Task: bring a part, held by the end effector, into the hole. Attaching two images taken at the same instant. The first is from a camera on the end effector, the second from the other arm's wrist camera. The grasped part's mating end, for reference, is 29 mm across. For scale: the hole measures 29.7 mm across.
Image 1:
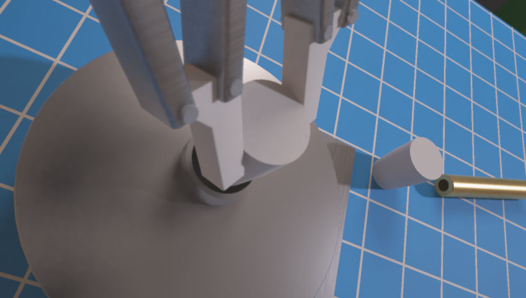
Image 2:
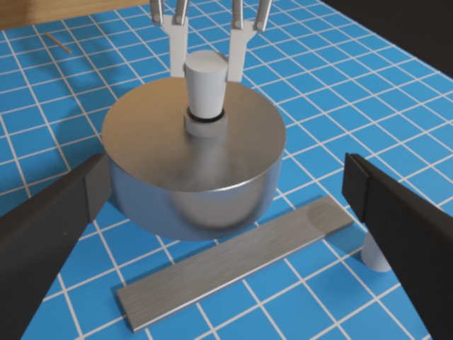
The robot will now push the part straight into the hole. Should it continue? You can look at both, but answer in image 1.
Yes. It's lined up and straight, so push it straight in.
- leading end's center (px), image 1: [227, 157]
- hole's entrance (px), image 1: [225, 159]
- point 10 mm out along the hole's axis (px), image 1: [233, 152]
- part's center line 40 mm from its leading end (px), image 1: [269, 122]
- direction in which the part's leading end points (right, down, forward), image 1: [-0.43, 0.33, 0.84]
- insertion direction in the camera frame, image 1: [-0.43, 0.33, 0.84]
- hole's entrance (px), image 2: [205, 111]
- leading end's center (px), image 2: [205, 108]
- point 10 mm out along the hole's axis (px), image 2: [205, 100]
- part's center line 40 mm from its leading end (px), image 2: [206, 62]
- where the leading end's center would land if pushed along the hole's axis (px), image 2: [205, 111]
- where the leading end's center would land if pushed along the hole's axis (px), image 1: [224, 159]
